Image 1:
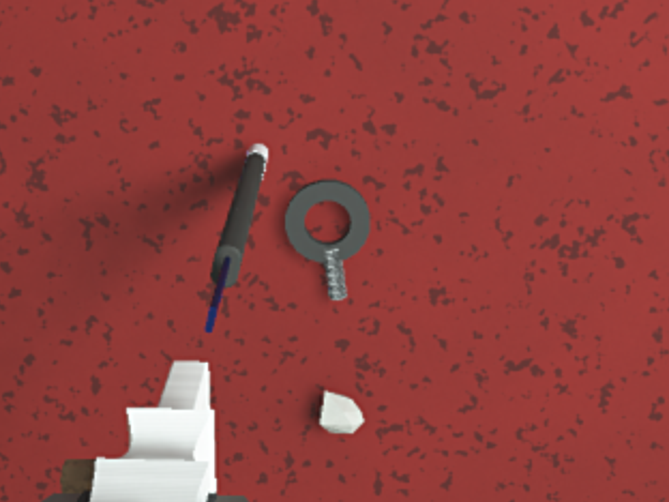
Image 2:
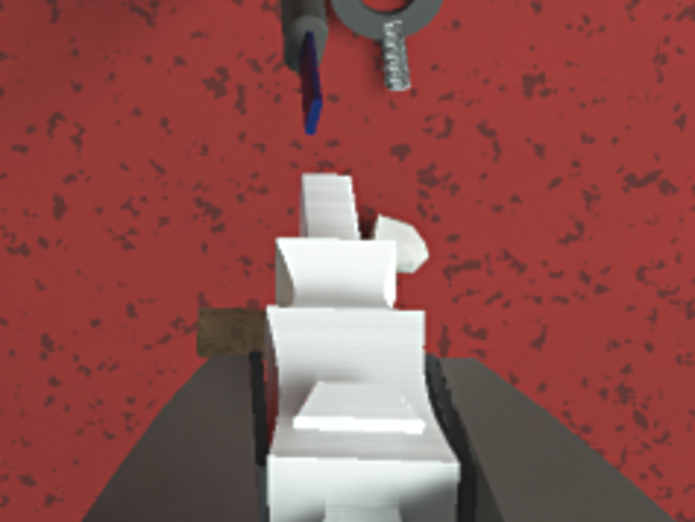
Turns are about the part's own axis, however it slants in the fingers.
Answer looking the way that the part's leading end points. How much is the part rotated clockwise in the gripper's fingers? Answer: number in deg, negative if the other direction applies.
0
